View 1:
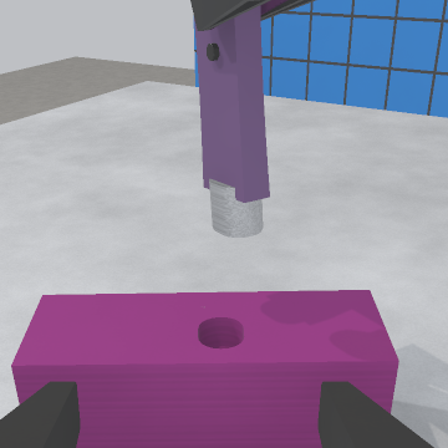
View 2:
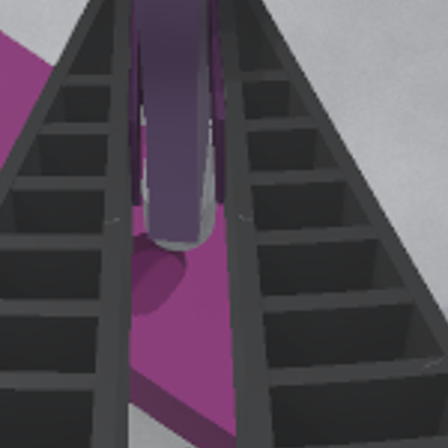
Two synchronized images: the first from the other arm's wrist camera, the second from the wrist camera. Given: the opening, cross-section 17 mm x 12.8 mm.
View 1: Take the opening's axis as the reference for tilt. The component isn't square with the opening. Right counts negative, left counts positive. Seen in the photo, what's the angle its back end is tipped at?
3°
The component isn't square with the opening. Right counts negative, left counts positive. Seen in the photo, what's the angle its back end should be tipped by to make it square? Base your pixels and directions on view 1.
-3°
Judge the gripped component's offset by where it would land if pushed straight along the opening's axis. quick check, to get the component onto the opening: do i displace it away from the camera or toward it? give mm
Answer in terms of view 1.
toward the camera, 6 mm
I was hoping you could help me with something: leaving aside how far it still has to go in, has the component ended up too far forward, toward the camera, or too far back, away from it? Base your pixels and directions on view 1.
back
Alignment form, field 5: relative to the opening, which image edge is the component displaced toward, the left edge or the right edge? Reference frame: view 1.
Right edge
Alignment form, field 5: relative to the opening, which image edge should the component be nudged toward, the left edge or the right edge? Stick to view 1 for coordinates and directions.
Left edge
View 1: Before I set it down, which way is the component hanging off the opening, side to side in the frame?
Right
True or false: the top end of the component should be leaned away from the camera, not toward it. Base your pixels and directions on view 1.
False
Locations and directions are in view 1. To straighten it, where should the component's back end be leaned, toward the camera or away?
It should be leaned toward the camera.
